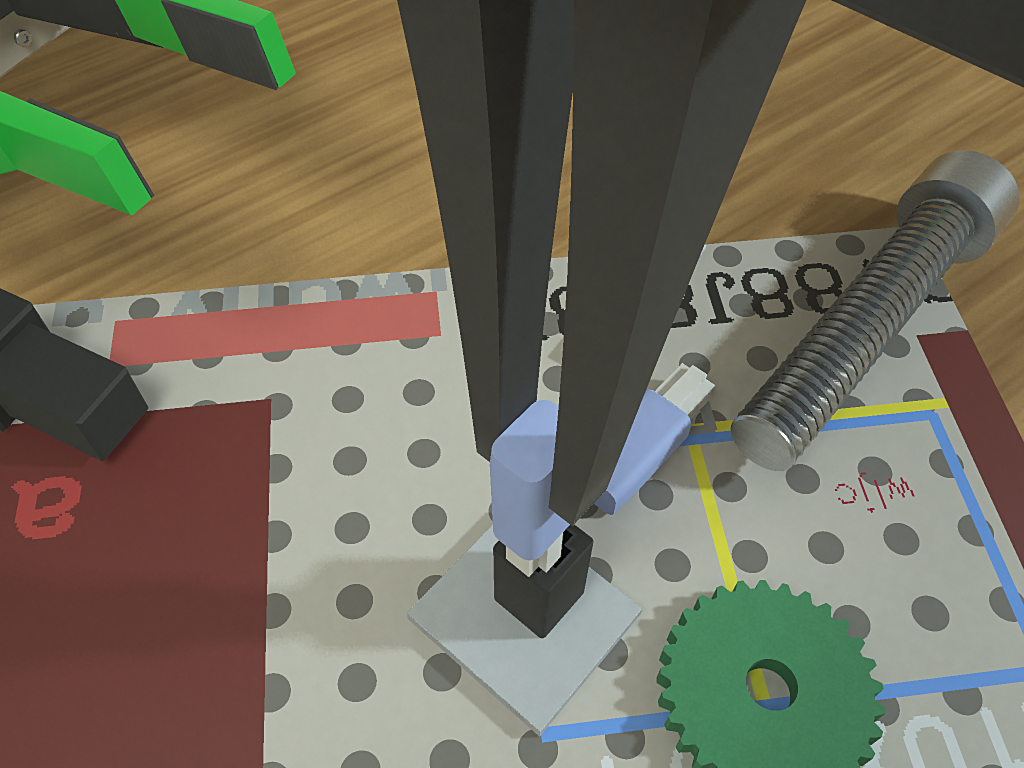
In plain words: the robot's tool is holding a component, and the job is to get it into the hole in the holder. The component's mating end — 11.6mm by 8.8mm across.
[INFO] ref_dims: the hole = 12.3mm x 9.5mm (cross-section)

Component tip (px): x=534, y=549
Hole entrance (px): x=543, y=544
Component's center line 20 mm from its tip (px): x=535, y=510
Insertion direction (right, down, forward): [0.00, 0.56, 0.83]
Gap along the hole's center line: 0.0023 m
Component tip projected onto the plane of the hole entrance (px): x=534, y=554
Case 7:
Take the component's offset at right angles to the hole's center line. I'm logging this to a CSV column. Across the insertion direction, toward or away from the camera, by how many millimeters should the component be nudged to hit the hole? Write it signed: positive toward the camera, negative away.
-2.7
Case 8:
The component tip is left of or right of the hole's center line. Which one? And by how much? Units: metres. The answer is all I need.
0.0019 m left
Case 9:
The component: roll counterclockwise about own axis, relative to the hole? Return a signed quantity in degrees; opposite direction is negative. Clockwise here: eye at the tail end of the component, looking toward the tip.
0
